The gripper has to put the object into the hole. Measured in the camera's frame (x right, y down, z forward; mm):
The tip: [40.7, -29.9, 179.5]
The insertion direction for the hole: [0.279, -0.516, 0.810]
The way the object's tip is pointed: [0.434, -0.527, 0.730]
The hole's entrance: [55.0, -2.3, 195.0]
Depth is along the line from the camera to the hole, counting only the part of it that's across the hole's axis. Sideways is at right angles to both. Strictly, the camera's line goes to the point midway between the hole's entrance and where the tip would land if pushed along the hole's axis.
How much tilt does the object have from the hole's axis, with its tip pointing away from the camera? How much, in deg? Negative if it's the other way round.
-3.1
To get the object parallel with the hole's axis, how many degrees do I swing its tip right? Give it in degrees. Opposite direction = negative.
-9.6
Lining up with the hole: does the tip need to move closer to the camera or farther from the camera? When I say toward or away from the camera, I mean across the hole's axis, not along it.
Farther
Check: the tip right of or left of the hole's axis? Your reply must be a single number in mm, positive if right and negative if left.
-14.4
